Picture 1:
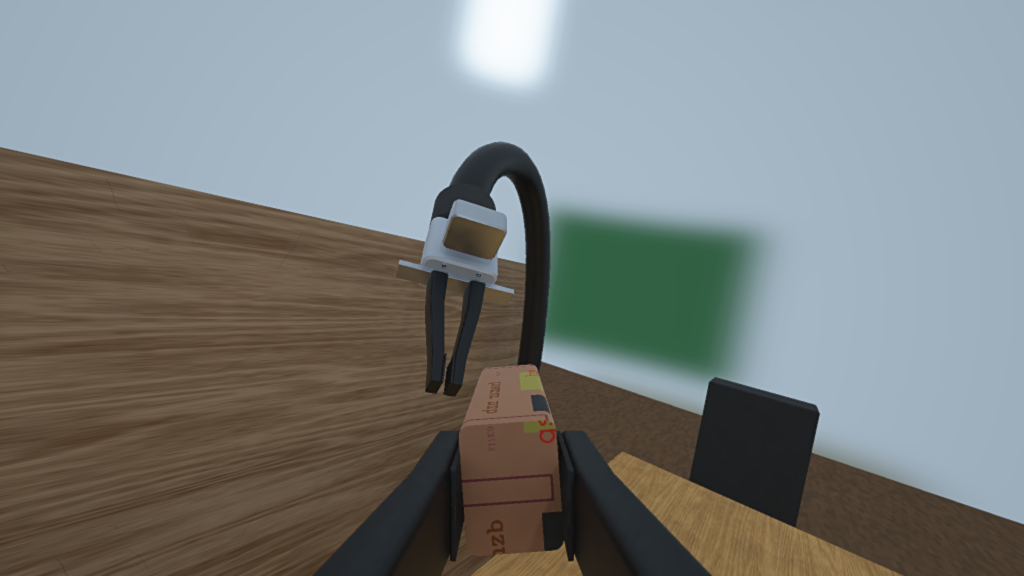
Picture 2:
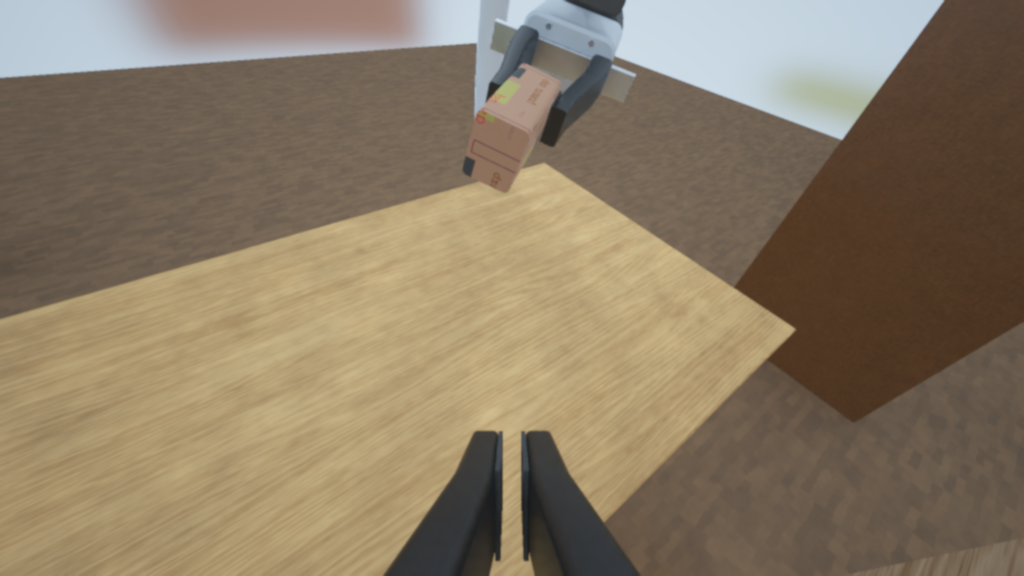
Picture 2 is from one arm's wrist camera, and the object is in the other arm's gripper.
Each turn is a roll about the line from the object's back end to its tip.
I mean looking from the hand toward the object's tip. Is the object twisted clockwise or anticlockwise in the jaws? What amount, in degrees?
Anticlockwise, 4 deg

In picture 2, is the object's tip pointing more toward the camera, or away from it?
Toward

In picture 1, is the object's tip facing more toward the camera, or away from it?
Away
